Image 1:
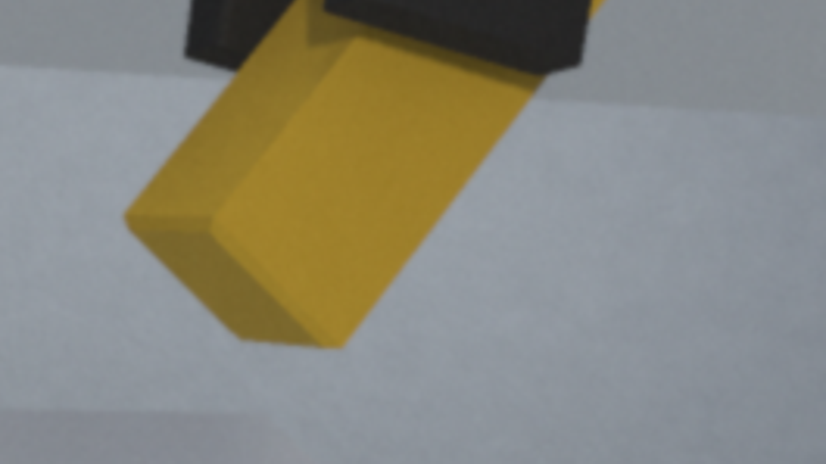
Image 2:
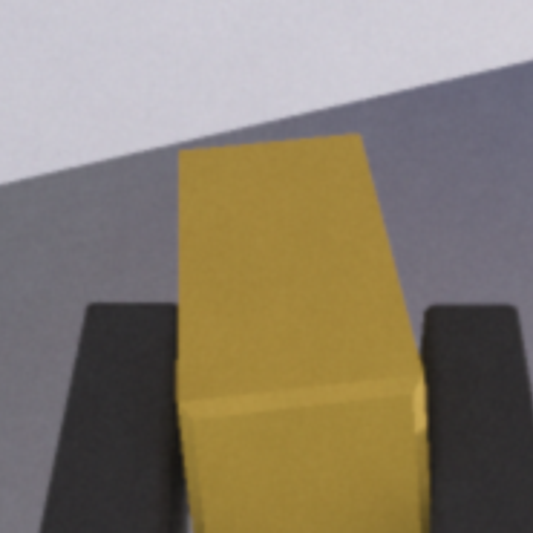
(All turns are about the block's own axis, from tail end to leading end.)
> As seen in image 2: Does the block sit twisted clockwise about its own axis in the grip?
no
